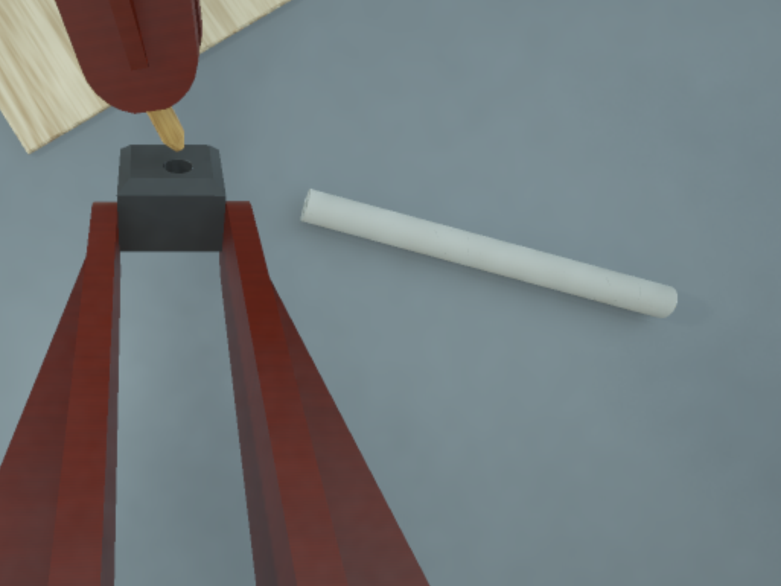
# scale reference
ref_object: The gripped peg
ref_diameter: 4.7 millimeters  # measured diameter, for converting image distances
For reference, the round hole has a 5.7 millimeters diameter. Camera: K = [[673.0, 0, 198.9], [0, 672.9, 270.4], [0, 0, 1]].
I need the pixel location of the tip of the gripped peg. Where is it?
(179, 147)

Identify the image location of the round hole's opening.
(178, 165)

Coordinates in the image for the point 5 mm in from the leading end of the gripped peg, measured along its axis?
(168, 127)

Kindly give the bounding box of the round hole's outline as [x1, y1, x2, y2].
[164, 158, 192, 172]

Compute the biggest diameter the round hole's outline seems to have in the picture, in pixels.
28

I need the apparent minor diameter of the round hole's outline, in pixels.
14

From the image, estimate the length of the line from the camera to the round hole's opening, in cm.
13.6 cm

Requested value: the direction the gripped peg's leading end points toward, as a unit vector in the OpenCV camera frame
[0.40, 0.67, 0.63]

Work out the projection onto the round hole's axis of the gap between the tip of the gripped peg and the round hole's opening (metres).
0.0034

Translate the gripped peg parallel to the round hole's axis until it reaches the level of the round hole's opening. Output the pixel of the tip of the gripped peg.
(179, 162)

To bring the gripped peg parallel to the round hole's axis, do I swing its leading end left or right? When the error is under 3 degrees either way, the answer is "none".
Left

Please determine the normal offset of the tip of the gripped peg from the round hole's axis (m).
0.0012
